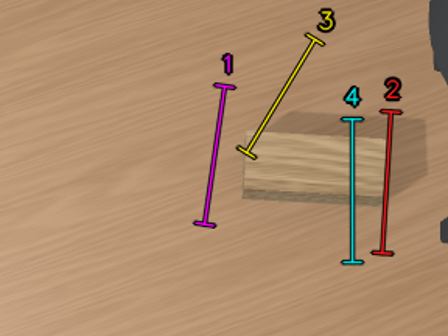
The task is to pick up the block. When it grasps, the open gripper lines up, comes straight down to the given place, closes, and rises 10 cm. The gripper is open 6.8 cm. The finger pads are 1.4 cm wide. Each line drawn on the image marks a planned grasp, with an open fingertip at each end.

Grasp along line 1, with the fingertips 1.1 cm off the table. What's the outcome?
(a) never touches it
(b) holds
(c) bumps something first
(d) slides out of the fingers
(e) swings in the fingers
a
